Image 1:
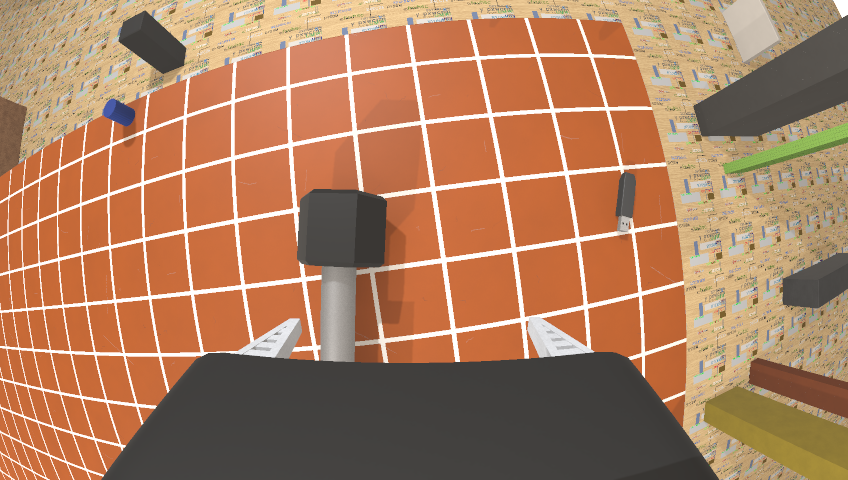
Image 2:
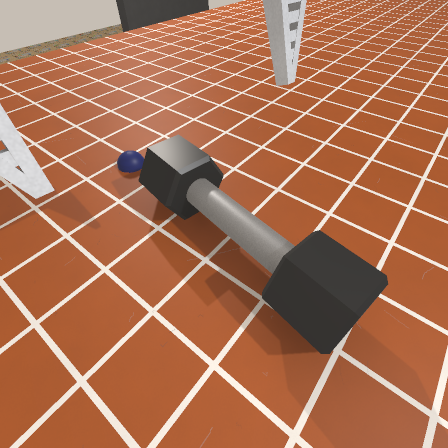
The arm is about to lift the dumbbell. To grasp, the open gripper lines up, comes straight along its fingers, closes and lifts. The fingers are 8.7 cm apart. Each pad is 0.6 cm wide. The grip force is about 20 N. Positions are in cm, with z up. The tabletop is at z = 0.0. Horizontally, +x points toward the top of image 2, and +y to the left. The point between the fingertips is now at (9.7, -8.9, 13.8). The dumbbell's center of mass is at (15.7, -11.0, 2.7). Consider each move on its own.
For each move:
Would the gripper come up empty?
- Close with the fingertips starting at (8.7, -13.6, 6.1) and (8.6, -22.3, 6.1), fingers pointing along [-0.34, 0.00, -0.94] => Yes.
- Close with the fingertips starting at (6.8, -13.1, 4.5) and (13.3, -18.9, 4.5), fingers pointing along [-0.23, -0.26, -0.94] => Yes.
